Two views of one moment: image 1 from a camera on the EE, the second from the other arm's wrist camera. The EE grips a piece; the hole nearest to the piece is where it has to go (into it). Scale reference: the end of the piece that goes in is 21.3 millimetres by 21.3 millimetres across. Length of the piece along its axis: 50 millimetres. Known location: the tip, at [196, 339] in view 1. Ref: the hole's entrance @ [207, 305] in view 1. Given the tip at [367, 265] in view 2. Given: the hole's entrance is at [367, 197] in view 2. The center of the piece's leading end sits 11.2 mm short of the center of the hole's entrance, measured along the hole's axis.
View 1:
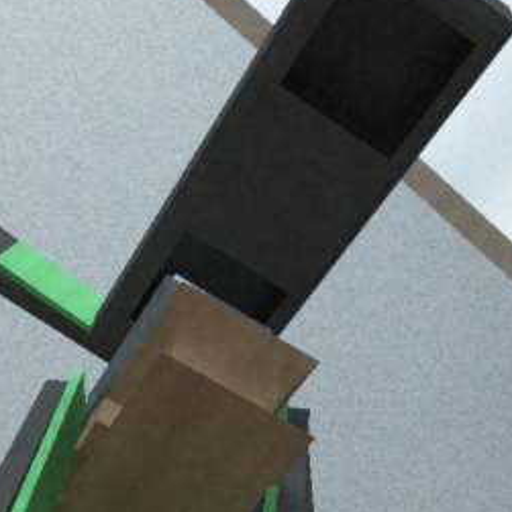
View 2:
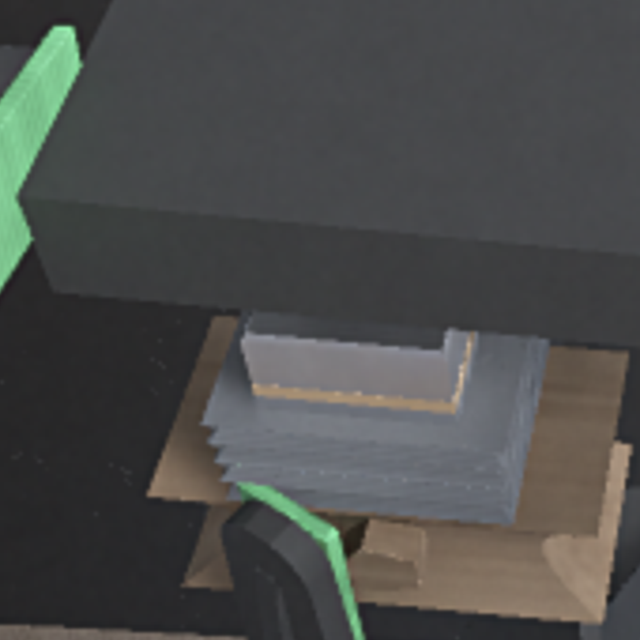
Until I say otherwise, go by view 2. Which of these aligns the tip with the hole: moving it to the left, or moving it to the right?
Right

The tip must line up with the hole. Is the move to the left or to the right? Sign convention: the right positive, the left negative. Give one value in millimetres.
1.3

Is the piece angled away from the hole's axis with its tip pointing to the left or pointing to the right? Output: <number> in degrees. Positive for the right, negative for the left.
0

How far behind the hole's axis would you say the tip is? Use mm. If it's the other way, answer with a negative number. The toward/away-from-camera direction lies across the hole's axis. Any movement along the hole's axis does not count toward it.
0.5

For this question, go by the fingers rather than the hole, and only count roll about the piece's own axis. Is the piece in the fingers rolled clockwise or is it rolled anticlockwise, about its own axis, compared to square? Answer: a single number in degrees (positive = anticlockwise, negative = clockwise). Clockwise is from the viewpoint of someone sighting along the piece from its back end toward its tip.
-28

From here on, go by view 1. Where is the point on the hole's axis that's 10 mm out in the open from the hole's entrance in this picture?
[201, 330]

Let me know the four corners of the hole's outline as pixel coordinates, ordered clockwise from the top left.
[185, 229], [289, 292], [227, 374], [128, 318]

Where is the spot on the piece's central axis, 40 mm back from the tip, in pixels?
[164, 466]

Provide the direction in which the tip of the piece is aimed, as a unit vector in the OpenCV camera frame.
[0.08, -0.60, 0.79]

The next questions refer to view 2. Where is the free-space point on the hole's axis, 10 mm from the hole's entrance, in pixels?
[378, 259]

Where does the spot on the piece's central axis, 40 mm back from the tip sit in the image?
[407, 470]

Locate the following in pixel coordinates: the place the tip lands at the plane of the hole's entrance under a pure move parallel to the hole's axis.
[354, 195]

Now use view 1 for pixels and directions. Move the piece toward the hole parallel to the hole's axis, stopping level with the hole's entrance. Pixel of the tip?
[204, 310]

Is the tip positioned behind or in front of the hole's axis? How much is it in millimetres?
Behind, 1.3 mm

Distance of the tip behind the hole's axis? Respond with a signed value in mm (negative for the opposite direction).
1.3
